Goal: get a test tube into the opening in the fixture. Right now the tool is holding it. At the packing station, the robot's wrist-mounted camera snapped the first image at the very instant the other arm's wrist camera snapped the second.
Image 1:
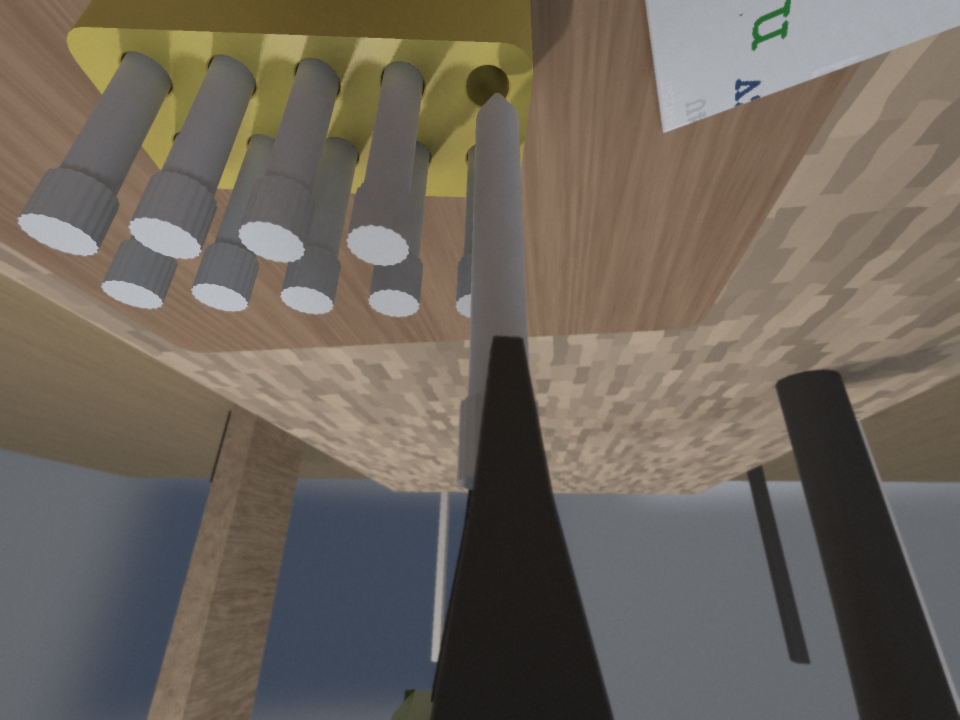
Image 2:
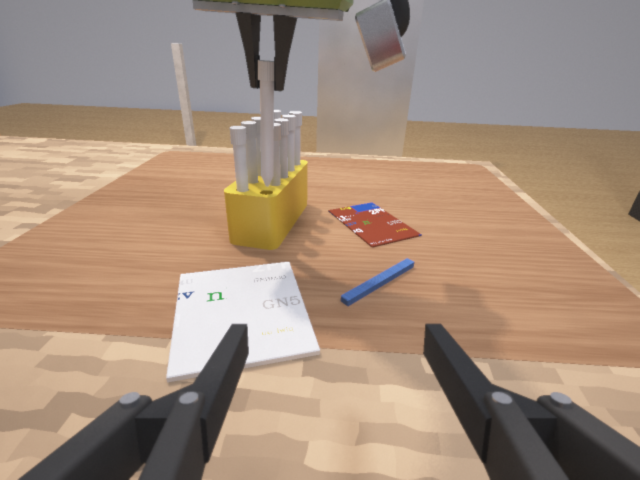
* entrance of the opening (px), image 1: [487, 88]
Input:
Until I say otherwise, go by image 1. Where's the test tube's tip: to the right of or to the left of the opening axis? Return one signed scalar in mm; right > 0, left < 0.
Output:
2.6
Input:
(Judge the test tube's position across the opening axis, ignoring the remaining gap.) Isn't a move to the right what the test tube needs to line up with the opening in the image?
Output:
No
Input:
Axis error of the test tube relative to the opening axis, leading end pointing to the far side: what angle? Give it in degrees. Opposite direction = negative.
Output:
3
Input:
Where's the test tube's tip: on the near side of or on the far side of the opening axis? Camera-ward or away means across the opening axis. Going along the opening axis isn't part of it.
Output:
near side
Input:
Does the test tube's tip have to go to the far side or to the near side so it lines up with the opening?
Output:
far side
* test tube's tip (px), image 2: [267, 186]
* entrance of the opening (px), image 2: [266, 192]
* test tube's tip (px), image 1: [497, 98]
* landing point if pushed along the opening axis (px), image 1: [497, 81]
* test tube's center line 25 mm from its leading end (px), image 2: [267, 158]
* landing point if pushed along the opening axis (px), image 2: [267, 193]
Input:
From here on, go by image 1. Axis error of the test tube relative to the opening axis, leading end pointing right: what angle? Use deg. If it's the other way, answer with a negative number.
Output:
-1
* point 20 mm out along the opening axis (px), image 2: [265, 170]
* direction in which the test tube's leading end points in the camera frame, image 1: [0.02, -0.89, 0.46]
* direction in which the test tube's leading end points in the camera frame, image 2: [-0.07, 0.86, 0.50]
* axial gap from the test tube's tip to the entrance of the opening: 6.9 mm
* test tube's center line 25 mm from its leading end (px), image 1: [497, 162]
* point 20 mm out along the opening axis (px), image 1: [486, 138]
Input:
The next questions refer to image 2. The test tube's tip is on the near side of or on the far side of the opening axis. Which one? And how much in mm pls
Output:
near side, 3.1 mm
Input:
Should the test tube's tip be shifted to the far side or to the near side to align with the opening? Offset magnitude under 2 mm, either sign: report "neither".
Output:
far side
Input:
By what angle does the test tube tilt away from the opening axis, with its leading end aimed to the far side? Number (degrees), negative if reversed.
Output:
1
